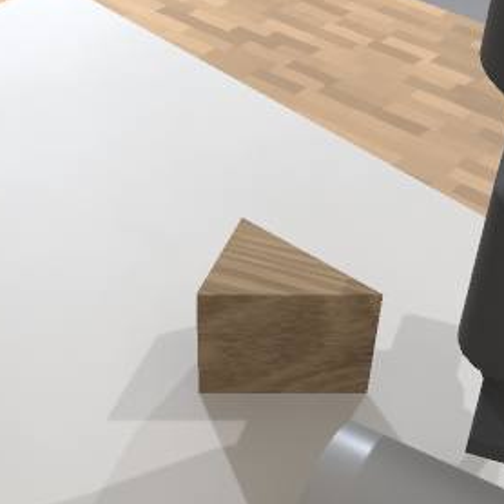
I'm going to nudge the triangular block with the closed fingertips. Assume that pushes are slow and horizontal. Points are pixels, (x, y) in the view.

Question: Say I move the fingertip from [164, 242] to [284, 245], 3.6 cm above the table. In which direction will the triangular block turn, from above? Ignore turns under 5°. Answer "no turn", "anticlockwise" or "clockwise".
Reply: clockwise
